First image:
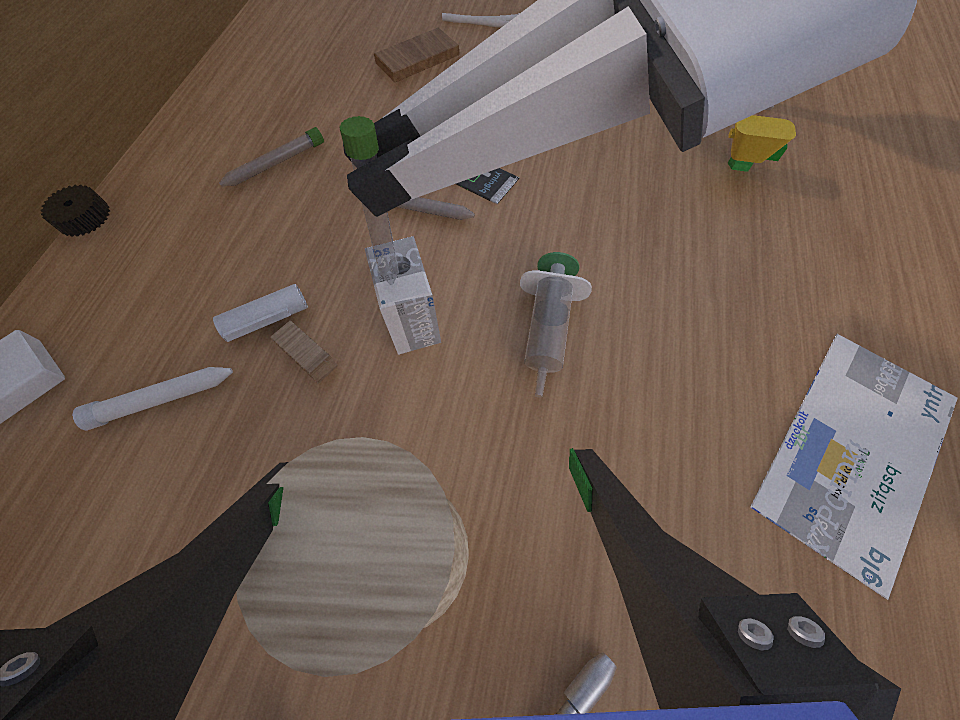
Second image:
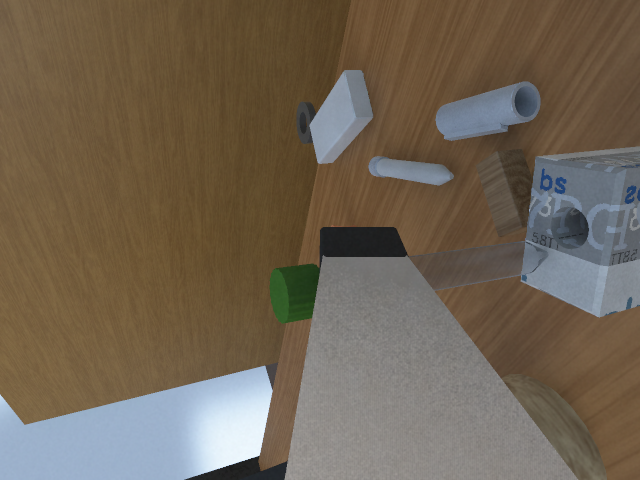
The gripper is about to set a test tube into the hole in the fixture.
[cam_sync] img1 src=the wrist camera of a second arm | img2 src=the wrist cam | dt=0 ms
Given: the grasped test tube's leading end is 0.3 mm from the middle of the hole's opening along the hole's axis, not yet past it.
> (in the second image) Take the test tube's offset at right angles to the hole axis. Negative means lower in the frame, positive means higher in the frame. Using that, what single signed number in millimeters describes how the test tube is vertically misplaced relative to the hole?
-6.1 mm
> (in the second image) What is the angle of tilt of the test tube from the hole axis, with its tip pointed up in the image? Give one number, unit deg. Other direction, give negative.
-2
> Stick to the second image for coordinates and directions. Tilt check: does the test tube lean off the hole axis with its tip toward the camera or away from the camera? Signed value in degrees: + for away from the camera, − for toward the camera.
+5
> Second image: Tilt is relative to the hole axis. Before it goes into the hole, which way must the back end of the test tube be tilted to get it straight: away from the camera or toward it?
The back end must be tilted 5° away from the camera.
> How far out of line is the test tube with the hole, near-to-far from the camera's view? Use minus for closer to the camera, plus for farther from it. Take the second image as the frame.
+9.8 mm
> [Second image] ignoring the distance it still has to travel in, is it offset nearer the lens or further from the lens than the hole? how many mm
further from the lens, 9.8 mm
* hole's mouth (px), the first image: [399, 265]
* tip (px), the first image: [391, 282]
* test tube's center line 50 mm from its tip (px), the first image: [374, 203]
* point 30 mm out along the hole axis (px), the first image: [387, 224]
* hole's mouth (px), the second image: [568, 228]
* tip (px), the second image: [544, 254]
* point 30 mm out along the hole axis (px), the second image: [481, 243]
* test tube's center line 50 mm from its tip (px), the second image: [405, 276]
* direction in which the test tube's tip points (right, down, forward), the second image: [0.90, -0.09, 0.42]
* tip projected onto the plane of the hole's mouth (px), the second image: [545, 254]
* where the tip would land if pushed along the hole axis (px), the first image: [391, 283]
